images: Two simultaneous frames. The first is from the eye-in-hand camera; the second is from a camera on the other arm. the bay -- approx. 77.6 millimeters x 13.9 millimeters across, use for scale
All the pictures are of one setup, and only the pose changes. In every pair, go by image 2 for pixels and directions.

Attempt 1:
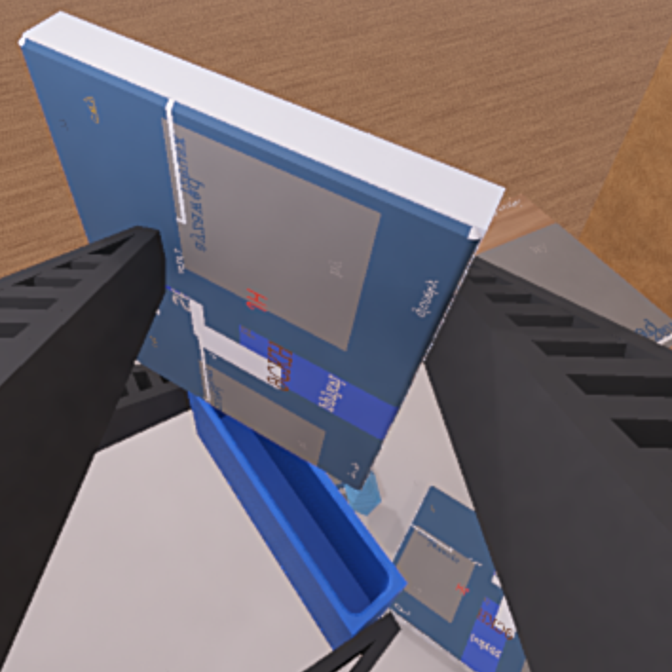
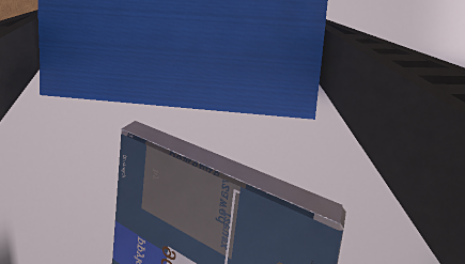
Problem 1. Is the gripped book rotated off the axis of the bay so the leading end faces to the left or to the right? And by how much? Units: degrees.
Right, 3°
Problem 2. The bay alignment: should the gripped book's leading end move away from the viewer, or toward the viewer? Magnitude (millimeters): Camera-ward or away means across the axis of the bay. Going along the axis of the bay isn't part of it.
Away, 3.7 mm
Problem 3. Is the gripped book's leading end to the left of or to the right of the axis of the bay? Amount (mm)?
Right, 14.7 mm

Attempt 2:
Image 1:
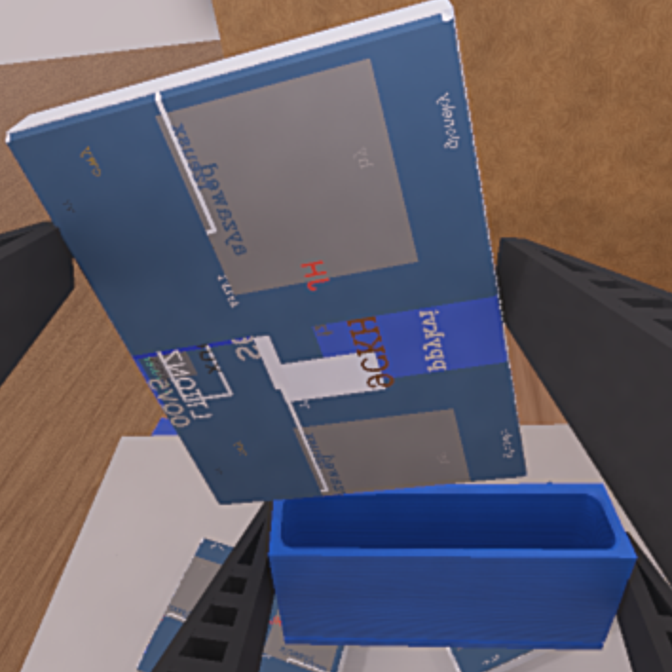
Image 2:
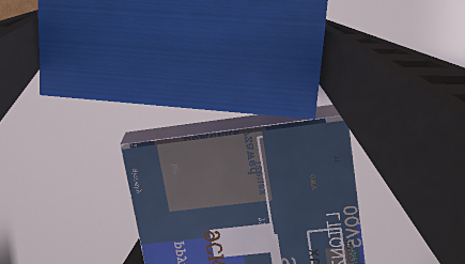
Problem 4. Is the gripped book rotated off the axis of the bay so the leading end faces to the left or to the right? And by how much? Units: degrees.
Left, 12°
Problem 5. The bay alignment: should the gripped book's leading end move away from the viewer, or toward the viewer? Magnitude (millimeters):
Toward, 3.5 mm
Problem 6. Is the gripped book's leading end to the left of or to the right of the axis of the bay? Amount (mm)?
Right, 18.2 mm

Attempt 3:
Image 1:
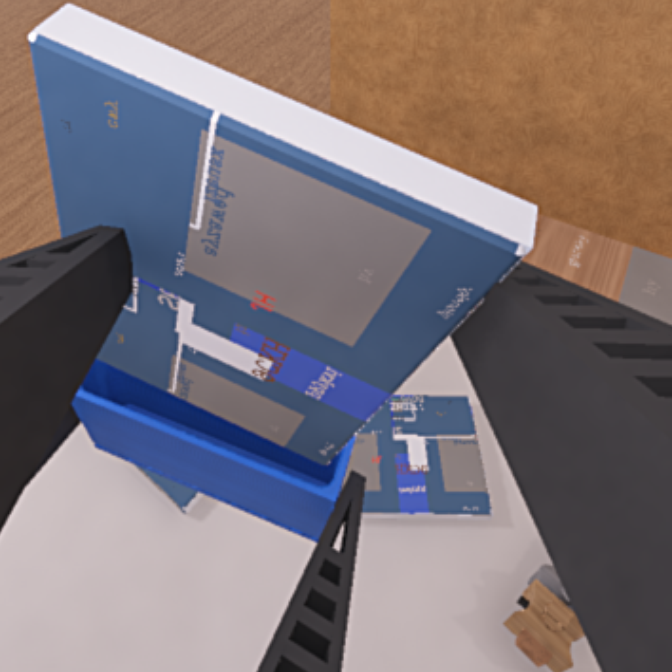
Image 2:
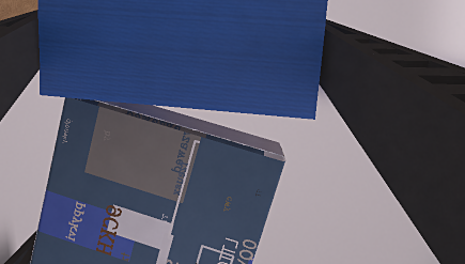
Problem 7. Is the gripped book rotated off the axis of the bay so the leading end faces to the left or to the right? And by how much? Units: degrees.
Right, 12°
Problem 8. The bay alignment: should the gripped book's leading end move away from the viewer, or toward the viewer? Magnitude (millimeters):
Toward, 1.8 mm
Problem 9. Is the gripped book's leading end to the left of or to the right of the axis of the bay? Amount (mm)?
Right, 0.2 mm
